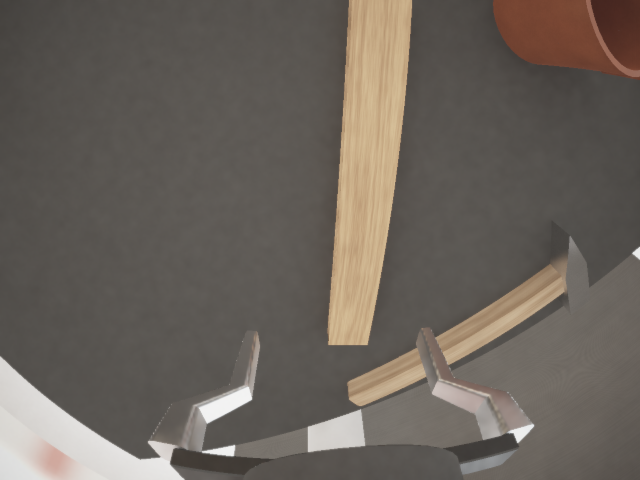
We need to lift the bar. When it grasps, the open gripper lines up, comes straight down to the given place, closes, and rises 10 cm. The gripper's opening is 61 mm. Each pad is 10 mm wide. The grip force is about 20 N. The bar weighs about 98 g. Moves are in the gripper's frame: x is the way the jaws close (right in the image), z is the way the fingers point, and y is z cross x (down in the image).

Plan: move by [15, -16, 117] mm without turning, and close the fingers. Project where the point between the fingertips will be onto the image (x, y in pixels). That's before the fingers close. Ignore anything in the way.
[351, 189]

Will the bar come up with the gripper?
Yes
